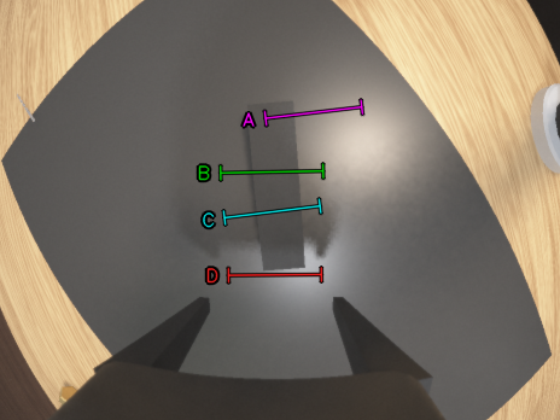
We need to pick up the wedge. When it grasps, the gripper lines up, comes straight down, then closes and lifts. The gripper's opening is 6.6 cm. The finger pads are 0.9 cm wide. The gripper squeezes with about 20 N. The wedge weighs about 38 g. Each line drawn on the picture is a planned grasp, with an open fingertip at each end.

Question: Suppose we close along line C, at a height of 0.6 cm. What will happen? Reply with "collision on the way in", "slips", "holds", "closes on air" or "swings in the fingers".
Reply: holds
